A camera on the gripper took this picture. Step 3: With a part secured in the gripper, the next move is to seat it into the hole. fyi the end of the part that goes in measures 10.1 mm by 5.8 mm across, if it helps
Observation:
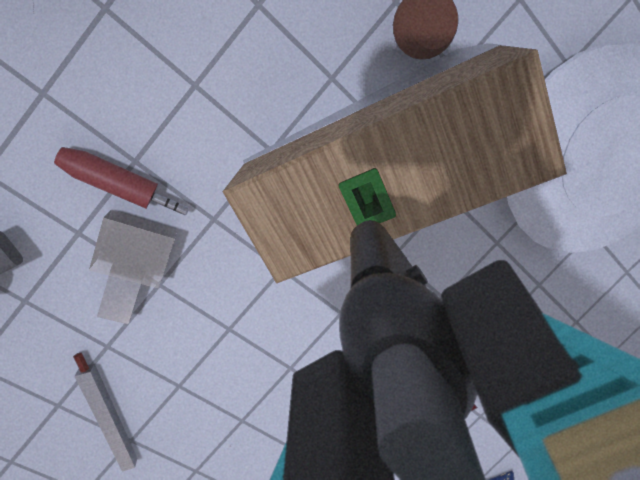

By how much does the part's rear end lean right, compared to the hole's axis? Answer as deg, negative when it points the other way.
1

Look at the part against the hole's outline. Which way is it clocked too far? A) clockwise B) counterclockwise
B

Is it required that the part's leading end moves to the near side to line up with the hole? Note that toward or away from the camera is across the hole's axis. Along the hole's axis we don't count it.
Yes

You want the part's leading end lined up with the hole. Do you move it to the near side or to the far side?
Near side

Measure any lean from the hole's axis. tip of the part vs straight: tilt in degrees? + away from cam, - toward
+6°

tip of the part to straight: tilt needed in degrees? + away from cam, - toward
-6°

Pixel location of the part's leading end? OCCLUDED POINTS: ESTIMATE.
(384, 245)

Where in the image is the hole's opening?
(367, 200)

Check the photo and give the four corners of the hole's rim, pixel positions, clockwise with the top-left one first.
(351, 189), (370, 181), (383, 211), (364, 219)

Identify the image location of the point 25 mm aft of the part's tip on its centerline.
(394, 291)

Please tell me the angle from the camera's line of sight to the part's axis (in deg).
21 degrees

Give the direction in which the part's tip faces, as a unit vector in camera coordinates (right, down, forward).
[0.06, -0.35, 0.94]

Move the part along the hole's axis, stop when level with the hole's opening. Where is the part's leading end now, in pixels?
(378, 207)
